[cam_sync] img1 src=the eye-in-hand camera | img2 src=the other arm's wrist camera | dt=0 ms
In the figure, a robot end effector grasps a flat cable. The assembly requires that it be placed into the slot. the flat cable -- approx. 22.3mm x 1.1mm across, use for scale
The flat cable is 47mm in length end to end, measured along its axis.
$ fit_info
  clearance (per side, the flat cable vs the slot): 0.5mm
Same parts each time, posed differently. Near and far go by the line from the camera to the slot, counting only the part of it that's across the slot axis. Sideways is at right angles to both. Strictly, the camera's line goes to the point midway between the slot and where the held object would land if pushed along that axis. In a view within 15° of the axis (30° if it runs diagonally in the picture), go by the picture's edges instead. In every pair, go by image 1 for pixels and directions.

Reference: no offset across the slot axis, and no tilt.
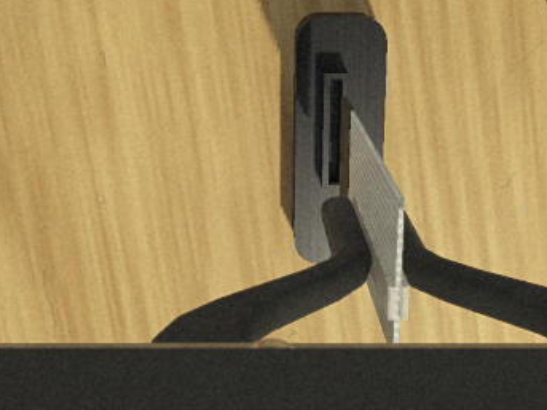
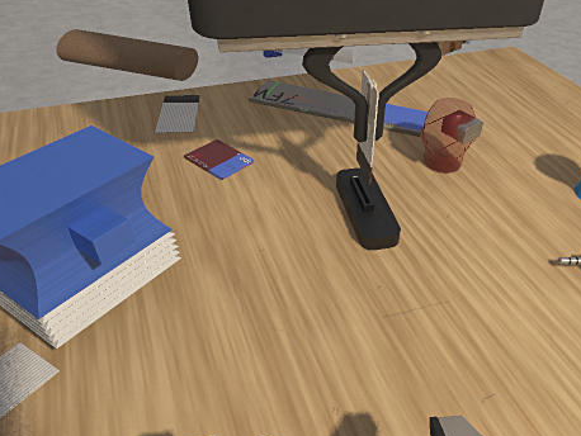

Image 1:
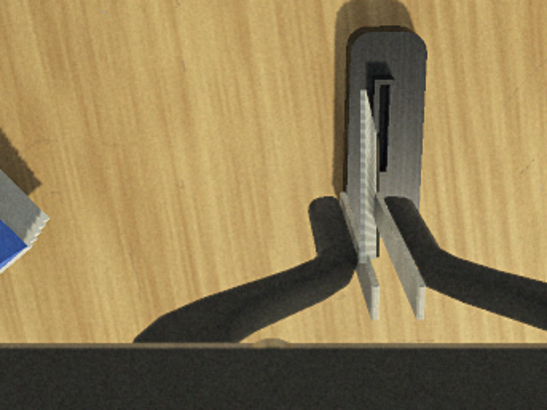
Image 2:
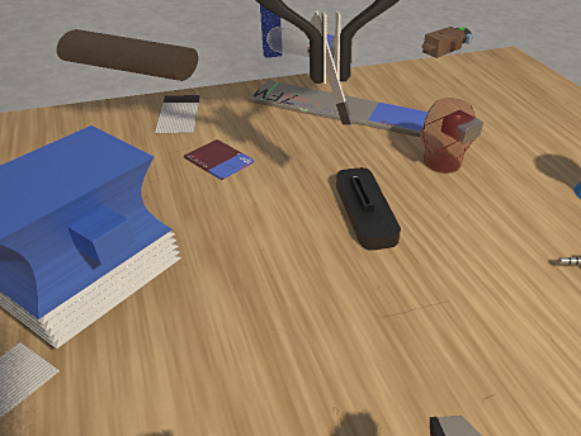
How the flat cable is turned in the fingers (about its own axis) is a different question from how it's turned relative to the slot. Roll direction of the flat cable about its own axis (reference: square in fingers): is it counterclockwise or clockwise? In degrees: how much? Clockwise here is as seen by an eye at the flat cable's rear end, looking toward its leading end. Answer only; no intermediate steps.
4 degrees clockwise
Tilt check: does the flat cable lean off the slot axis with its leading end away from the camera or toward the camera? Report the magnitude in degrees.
33 degrees away
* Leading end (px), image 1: (376, 197)
